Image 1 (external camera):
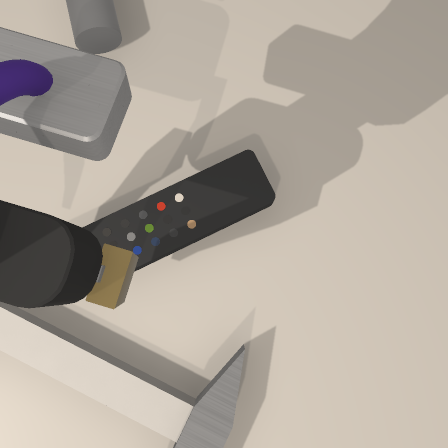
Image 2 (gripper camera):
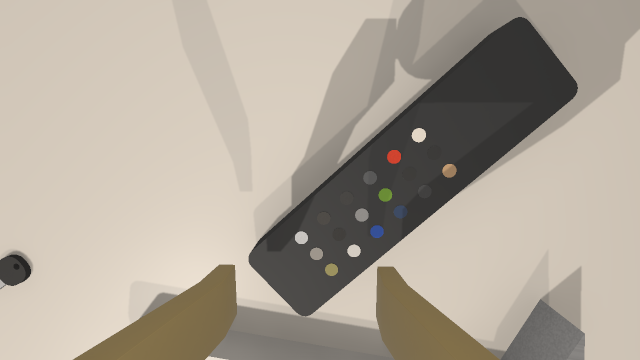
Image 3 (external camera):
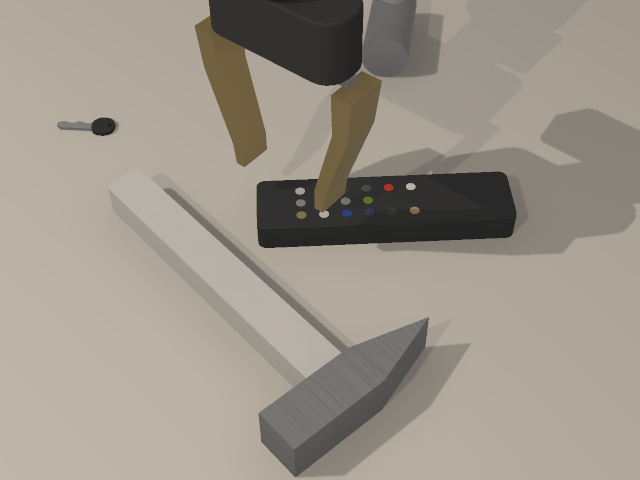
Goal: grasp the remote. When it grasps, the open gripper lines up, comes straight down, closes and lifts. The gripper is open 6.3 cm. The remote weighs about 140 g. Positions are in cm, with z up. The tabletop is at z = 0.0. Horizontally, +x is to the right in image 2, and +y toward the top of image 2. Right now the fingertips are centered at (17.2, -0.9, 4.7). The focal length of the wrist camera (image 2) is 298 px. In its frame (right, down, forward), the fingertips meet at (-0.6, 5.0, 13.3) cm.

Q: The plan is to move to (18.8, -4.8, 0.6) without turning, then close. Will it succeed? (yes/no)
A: no

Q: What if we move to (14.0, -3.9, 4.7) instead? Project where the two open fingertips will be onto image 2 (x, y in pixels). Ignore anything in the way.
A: (170, 348) and (304, 351)

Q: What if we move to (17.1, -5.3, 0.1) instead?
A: (260, 317) and (361, 319)

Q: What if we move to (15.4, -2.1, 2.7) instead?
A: (215, 291) and (335, 292)

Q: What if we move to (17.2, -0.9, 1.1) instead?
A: (255, 257) and (366, 258)

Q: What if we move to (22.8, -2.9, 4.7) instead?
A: (359, 331) and (500, 334)
